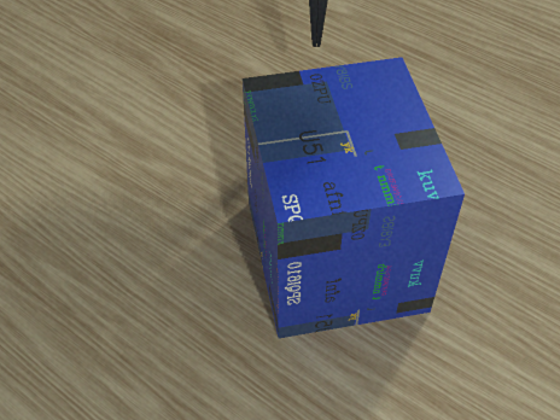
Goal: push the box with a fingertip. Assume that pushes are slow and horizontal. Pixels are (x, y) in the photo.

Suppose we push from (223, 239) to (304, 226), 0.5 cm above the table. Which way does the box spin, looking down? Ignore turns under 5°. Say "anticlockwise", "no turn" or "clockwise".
clockwise
